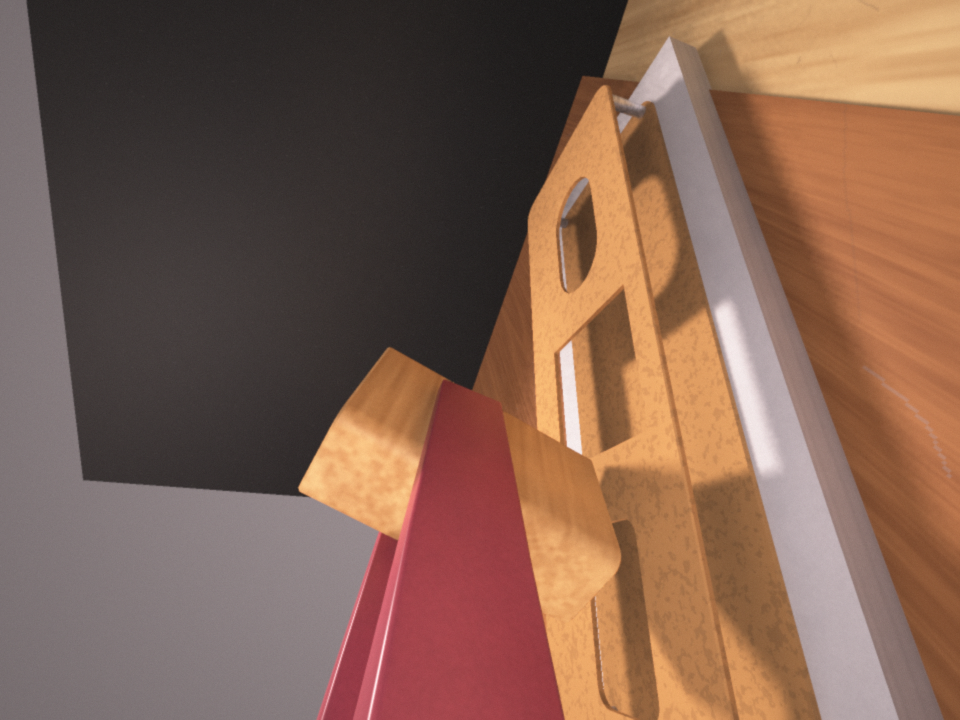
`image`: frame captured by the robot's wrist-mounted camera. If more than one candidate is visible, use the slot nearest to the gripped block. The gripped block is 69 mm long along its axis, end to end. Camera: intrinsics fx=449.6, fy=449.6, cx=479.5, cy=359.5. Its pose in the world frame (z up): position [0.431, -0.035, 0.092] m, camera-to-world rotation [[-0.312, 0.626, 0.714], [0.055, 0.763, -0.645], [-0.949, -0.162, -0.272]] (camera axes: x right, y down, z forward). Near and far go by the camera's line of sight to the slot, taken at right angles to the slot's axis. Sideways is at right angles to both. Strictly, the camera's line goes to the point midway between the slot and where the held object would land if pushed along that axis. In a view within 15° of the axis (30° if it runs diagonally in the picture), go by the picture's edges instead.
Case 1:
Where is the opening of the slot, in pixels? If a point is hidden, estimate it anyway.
(616, 611)
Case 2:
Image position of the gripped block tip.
(578, 531)
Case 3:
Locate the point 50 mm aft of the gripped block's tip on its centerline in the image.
(416, 444)
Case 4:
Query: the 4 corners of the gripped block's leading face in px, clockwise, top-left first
(590, 457), (624, 564), (563, 628), (548, 509)
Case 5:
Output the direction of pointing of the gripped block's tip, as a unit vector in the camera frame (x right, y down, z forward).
[0.86, 0.49, 0.13]
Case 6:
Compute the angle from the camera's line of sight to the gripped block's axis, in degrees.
62 degrees
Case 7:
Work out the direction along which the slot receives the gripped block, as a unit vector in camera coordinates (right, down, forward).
[0.95, 0.16, 0.27]
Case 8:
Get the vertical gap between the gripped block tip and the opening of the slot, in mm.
11.8 mm
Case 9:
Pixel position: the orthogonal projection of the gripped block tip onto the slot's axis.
(576, 611)
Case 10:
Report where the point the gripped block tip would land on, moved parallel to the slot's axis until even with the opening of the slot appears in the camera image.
(616, 534)
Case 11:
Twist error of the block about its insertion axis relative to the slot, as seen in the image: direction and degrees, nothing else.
counterclockwise 37°
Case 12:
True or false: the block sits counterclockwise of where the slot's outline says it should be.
True.
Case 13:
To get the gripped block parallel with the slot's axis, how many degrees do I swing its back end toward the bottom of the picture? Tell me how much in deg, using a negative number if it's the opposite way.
21
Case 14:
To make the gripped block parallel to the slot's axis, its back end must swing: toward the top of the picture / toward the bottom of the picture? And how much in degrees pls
down, 21 degrees
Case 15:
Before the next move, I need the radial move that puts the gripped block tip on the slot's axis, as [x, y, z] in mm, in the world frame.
[8.5, 17.4, 0.0]
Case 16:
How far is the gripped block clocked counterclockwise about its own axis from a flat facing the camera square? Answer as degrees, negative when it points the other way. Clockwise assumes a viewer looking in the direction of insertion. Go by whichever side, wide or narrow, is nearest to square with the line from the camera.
-32
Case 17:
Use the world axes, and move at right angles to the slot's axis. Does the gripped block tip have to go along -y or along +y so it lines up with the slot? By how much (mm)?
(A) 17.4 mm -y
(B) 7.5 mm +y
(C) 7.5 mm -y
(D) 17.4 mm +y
D
